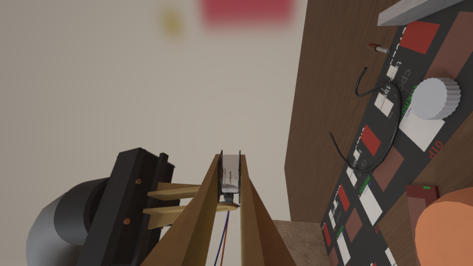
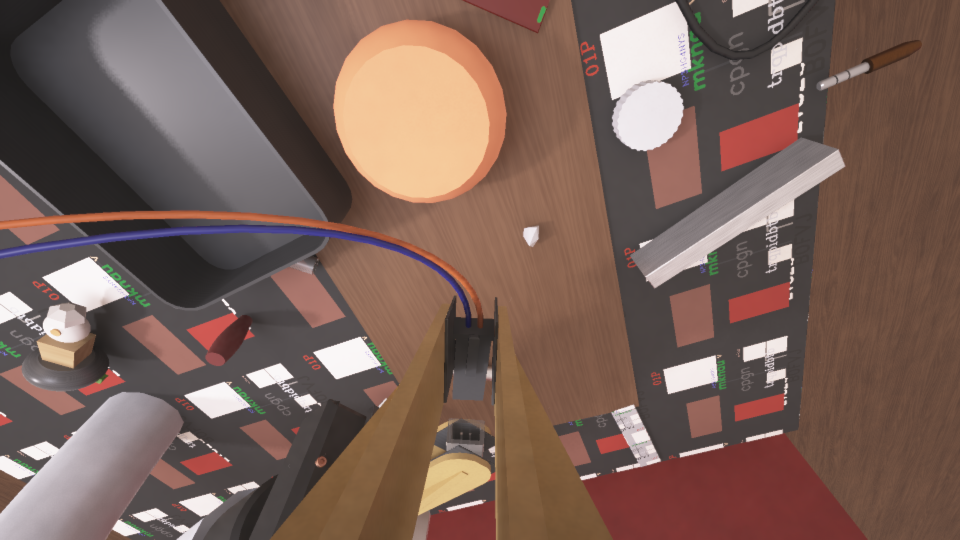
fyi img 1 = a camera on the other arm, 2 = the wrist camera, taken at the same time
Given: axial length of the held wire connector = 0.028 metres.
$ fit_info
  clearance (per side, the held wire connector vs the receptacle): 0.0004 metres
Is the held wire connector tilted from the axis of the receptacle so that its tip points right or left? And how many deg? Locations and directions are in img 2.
left, 2°
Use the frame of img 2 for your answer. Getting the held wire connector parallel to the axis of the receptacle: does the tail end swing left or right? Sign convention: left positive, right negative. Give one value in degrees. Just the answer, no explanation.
2
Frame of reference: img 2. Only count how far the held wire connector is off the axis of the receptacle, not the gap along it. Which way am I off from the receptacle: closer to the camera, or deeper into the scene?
Closer to the camera.
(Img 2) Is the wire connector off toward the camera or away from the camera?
toward the camera
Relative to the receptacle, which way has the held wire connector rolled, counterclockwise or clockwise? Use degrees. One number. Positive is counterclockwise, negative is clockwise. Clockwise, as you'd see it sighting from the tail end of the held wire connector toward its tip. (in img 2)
3
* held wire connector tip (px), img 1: [228, 191]
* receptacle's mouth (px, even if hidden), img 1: [230, 181]
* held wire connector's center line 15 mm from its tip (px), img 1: [229, 195]
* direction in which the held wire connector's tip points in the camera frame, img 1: [0.01, -0.47, -0.88]
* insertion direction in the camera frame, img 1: [0.01, -0.50, -0.86]
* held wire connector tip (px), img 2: [467, 392]
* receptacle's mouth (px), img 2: [465, 431]
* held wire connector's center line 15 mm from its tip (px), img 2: [471, 359]
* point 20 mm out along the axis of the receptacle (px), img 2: [467, 395]
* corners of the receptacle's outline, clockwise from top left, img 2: [452, 422], [480, 423], [479, 440], [450, 439]
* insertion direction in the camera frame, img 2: [-0.04, 0.79, 0.61]
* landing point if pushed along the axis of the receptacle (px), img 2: [466, 436]
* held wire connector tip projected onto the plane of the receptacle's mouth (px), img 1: [227, 180]
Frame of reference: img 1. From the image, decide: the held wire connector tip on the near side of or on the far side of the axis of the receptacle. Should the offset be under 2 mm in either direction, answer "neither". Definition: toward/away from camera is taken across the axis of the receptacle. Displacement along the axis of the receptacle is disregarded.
neither
